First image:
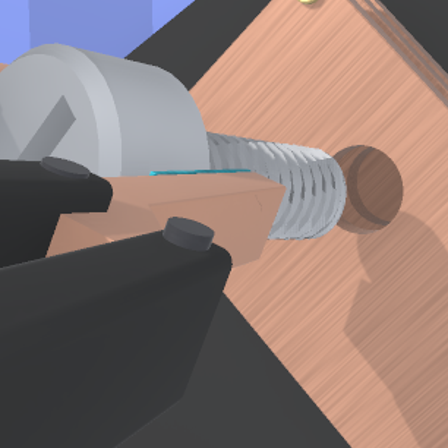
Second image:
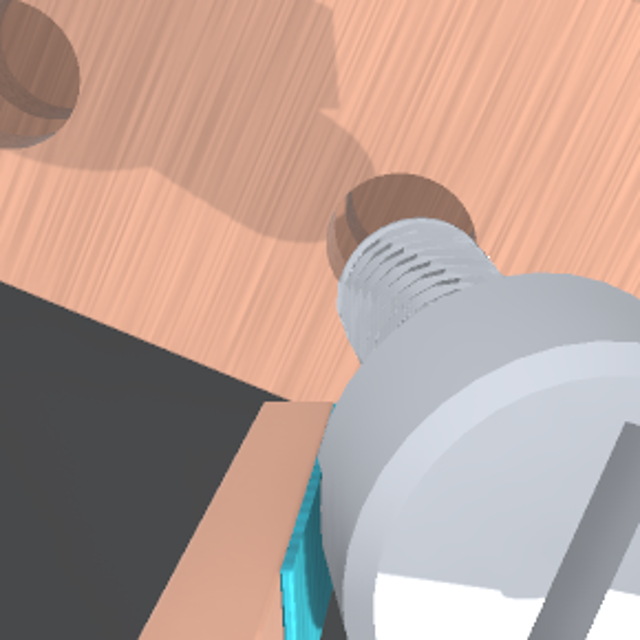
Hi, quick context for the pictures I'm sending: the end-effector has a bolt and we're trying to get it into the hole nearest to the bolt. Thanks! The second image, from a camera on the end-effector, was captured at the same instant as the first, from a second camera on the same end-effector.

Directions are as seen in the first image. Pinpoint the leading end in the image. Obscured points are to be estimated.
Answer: [312, 194]

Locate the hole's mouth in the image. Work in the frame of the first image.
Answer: [360, 189]

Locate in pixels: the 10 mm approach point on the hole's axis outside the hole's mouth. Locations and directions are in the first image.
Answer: [344, 193]

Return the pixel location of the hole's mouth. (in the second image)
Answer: [401, 245]

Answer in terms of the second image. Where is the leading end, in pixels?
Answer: [413, 289]

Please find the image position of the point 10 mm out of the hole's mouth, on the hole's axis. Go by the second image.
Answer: [393, 270]

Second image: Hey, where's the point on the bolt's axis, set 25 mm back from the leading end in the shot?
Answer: [463, 371]

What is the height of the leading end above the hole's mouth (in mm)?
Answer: 20

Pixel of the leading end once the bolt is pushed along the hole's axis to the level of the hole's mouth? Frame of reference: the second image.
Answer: [427, 238]

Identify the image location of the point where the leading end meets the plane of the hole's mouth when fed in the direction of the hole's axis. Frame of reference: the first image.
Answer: [345, 187]

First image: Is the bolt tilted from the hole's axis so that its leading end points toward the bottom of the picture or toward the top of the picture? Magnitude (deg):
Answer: 10 deg down

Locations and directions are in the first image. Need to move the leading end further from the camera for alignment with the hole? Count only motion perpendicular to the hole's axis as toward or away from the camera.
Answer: No

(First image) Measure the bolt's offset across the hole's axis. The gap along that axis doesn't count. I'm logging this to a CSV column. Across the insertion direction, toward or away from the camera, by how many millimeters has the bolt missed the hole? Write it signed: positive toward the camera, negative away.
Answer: -4

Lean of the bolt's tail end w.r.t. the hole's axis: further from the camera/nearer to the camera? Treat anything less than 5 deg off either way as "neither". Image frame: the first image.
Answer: Further

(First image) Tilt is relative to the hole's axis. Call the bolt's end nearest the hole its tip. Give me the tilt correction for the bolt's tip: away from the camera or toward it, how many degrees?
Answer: Away from the camera, 15°
